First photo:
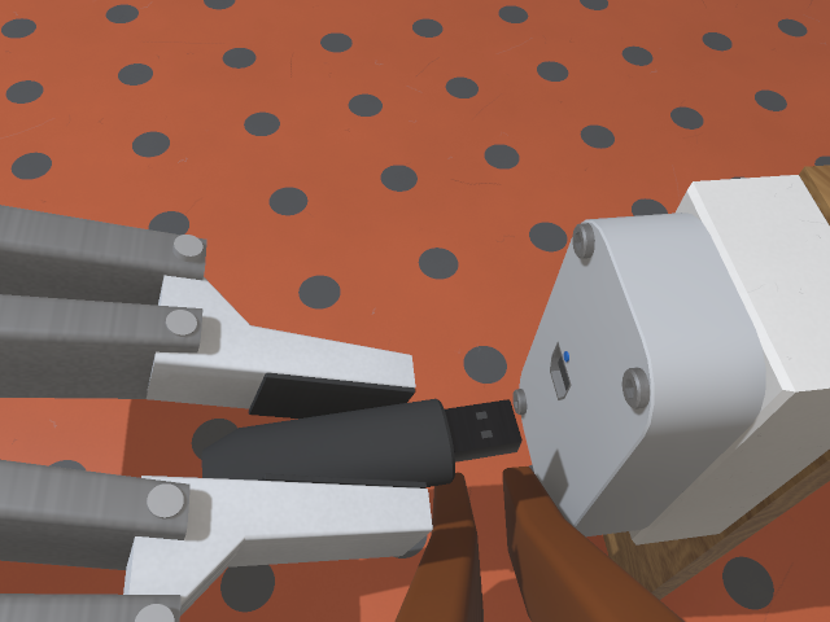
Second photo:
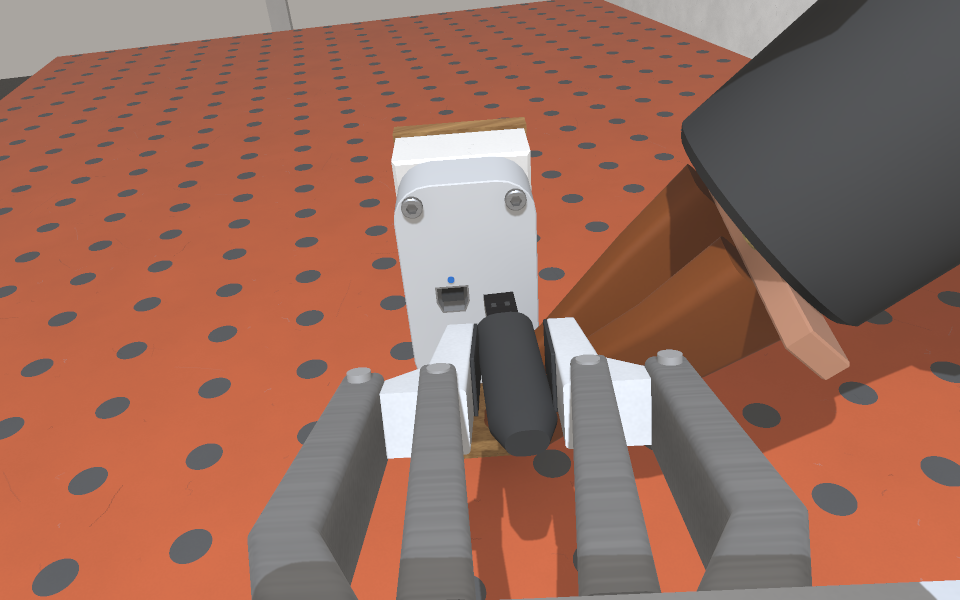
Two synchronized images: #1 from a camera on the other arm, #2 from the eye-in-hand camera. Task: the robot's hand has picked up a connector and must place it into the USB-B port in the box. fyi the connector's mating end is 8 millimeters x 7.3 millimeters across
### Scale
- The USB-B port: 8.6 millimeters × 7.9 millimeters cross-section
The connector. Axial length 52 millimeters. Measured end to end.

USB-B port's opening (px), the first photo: (559, 374)
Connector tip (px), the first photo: (512, 429)
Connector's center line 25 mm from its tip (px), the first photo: (370, 451)
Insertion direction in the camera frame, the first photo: [0.99, -0.08, 0.14]
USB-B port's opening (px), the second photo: (453, 299)
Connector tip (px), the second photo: (498, 303)
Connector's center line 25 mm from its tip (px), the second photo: (510, 361)
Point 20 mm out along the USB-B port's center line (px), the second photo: (453, 340)
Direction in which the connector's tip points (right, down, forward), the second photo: [-0.09, -0.54, 0.84]
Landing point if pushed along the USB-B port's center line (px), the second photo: (495, 278)
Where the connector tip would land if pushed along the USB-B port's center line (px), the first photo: (585, 421)
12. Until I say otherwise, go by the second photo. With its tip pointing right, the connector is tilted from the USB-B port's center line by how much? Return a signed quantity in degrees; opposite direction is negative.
-2.7
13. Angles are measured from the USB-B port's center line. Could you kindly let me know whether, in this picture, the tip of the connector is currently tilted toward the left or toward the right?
The tip is tilted toward the left.
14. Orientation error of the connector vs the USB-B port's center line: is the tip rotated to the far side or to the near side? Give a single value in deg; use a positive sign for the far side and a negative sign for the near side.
-0.1
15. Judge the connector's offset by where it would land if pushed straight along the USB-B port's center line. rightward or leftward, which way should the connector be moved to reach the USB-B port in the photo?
leftward
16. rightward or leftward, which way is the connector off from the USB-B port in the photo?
rightward
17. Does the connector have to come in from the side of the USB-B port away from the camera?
No
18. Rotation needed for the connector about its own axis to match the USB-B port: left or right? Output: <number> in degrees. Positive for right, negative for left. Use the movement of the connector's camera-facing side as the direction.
+0.5
